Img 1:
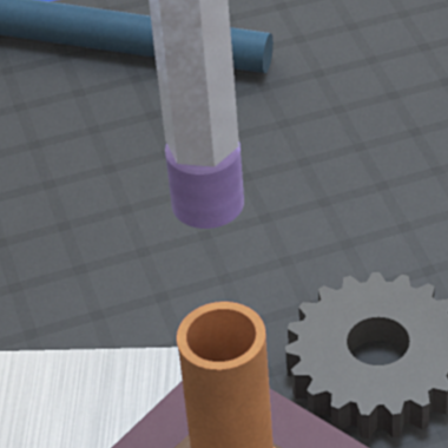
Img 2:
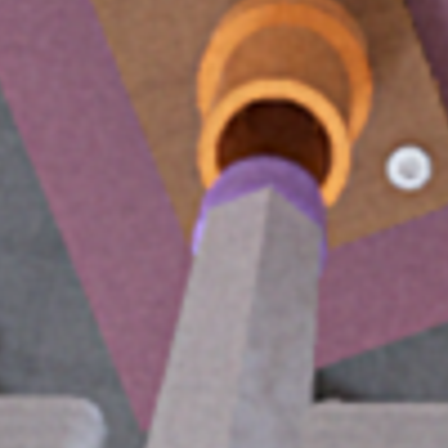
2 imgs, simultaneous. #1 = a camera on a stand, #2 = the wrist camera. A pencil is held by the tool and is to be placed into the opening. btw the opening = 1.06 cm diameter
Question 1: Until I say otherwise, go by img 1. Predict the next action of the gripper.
It's lined up and straight, so push it straight in.
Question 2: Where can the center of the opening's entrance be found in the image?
[221, 335]
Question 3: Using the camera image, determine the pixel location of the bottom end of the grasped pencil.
[208, 207]
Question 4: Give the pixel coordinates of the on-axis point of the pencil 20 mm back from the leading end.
[198, 101]
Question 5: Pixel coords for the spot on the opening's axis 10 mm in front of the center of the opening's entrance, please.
[217, 291]
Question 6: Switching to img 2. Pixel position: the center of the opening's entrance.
[274, 154]
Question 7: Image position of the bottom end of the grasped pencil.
[264, 218]
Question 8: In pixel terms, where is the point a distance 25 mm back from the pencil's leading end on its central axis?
[253, 289]
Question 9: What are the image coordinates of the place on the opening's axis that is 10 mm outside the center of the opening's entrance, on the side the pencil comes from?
[270, 175]
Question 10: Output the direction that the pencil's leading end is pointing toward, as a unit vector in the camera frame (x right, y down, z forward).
[0.04, -0.28, 0.96]
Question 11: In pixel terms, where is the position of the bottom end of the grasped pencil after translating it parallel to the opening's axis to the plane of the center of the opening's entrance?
[274, 155]
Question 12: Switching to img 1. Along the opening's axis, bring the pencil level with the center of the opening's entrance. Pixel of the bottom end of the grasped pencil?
[220, 334]
